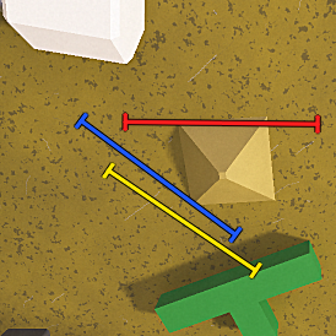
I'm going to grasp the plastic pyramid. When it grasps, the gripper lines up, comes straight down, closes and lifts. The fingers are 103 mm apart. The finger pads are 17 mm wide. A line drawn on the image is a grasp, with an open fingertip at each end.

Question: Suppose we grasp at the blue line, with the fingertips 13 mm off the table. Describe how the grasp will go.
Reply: The fingers miss it, and close on air.
